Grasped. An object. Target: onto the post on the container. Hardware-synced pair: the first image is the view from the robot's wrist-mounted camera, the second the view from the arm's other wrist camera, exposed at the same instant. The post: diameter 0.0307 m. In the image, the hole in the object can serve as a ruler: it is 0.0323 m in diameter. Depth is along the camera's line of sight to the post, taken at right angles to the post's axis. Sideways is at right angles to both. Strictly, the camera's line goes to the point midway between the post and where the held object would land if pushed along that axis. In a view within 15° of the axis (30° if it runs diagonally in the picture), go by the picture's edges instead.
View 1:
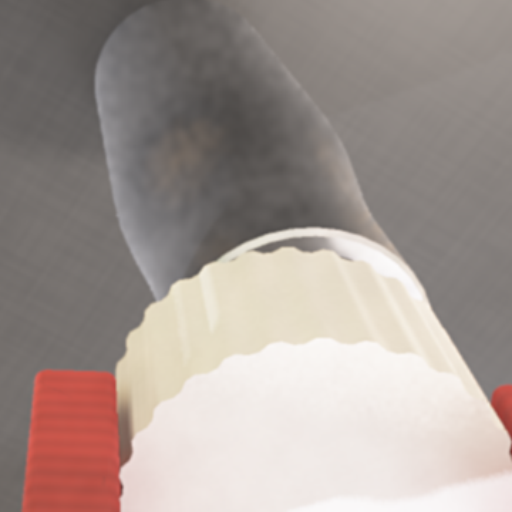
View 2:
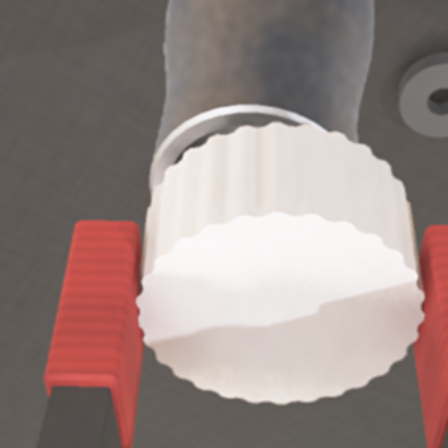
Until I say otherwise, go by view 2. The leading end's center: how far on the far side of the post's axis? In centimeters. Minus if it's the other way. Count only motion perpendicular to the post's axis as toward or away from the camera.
-0.1
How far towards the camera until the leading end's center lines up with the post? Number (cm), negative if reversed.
-0.1
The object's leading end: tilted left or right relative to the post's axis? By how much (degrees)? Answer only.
Left, 3°
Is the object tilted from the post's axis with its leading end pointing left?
Yes
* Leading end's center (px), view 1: (282, 397)
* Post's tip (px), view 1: (301, 348)
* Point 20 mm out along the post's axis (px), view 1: (355, 468)
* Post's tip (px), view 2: (253, 195)
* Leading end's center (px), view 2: (278, 230)
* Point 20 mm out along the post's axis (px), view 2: (242, 295)
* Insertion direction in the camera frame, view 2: [0.07, -0.75, 0.66]
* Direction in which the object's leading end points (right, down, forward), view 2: [0.01, -0.75, 0.66]
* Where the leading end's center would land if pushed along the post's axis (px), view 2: (281, 192)
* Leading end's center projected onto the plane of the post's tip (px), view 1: (266, 354)
